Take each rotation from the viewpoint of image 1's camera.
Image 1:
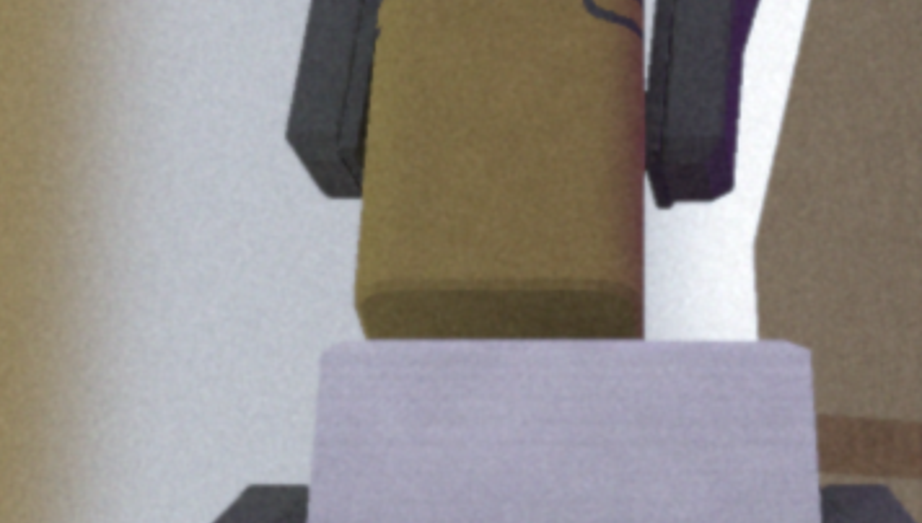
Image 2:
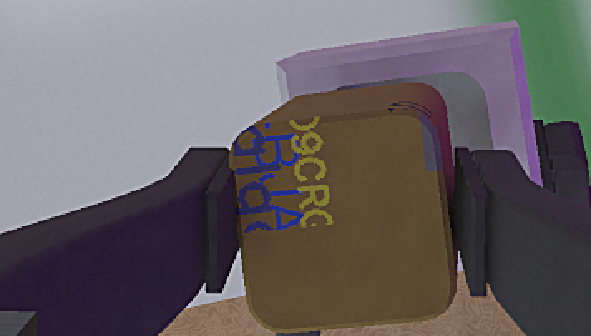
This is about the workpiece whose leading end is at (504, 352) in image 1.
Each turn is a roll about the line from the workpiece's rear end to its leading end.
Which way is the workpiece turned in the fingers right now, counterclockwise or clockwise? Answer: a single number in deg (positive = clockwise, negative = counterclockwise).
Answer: 7
